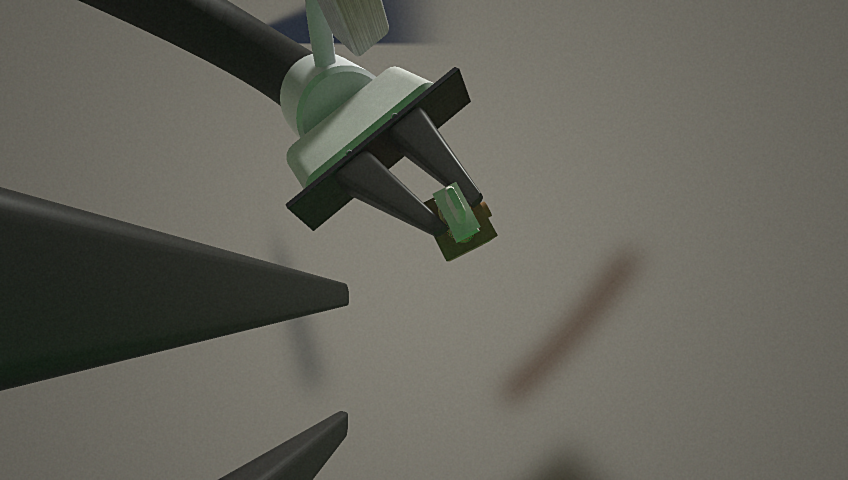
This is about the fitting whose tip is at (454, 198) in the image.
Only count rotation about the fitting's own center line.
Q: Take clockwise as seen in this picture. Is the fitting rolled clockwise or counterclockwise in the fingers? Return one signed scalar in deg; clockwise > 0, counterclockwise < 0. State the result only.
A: 14
